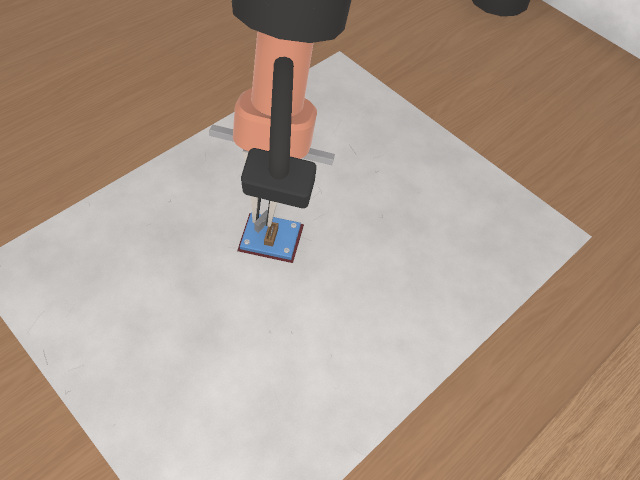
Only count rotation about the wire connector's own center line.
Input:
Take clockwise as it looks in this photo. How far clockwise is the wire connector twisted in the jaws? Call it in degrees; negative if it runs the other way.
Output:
23
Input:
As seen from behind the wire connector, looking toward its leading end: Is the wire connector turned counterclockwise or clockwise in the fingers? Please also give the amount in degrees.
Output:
Clockwise, 23°
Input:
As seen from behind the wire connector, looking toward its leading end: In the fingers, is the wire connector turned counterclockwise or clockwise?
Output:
Clockwise
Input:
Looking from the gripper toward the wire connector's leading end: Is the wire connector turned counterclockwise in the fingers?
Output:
No
